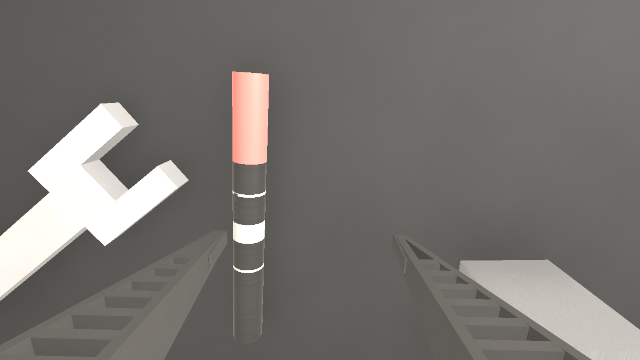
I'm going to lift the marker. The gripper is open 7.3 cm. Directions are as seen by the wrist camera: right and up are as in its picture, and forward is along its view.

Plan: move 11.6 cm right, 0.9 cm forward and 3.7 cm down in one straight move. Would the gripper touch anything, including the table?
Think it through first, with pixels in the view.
Path of the gripper's tip: (309, 238) to (559, 313)
Height above the table: 3.0 cm to 3.0 cm
After 6.4 cm, a finger hits the stepped solid steel block at (614, 351).
Answer: Yes
